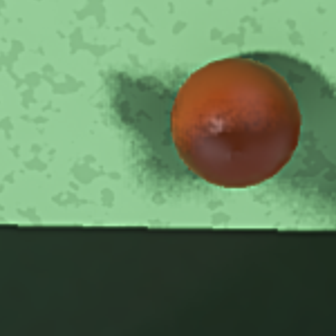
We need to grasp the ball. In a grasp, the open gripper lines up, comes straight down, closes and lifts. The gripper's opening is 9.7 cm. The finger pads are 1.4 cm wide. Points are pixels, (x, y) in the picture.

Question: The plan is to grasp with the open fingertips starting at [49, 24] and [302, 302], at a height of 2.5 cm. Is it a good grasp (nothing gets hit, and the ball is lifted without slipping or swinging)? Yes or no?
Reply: No
